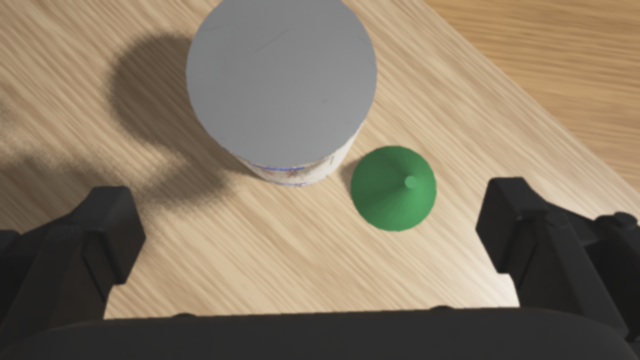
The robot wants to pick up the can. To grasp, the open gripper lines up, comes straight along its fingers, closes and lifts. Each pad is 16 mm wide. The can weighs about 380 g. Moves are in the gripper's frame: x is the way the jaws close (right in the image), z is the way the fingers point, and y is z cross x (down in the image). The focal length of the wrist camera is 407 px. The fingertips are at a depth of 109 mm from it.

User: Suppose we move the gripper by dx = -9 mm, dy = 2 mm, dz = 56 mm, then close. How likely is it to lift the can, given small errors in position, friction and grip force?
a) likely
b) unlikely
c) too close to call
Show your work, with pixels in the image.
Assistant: Open fingertips: [165, 123] and [403, 118]
Their height above the table: 111 mm
Way in: clear.
The fingers overlap it by 6 mm from their tips.
They meet a corner or a slope.
That's too steep for friction to hold.
Answer: b
